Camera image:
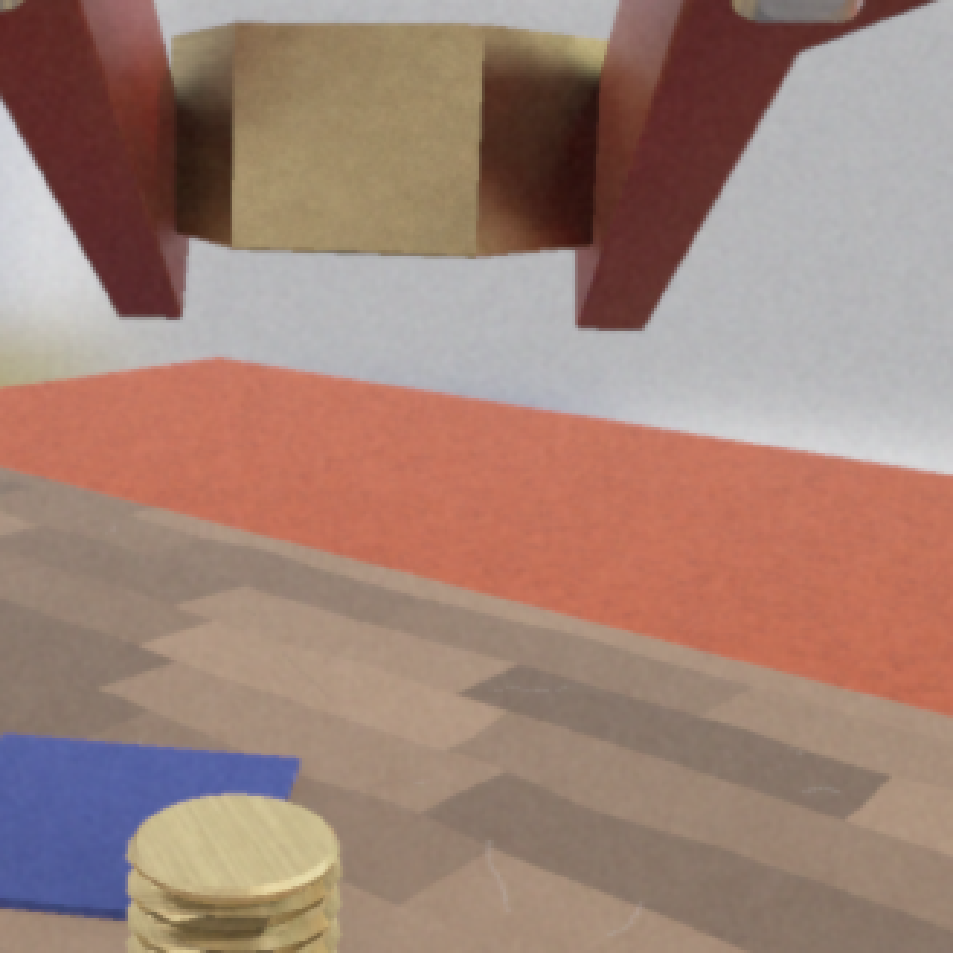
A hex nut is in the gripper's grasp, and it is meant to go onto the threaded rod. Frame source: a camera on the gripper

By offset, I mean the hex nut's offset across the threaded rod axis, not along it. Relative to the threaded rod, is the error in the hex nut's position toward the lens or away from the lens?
Toward the lens
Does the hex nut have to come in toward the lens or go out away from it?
out
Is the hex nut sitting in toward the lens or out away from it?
in
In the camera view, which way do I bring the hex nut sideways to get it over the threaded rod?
To the left
